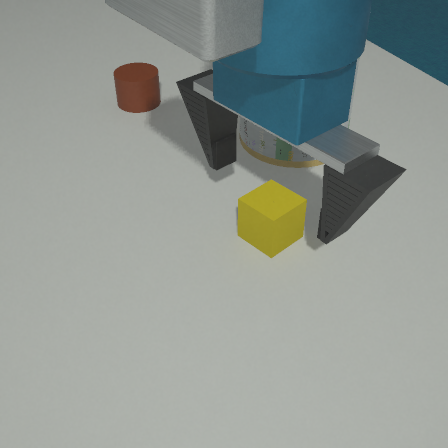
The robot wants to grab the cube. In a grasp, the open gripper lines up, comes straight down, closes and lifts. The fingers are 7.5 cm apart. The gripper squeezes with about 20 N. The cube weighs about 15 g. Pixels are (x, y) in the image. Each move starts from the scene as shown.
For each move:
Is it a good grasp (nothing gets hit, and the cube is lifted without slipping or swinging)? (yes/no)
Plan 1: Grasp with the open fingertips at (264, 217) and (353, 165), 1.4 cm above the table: no
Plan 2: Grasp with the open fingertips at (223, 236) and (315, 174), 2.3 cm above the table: yes
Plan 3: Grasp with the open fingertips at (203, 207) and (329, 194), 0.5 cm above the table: no
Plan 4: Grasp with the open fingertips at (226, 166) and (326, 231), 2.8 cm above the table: no
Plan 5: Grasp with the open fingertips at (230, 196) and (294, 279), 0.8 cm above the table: yes
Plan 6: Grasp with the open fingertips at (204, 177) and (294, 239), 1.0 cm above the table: yes
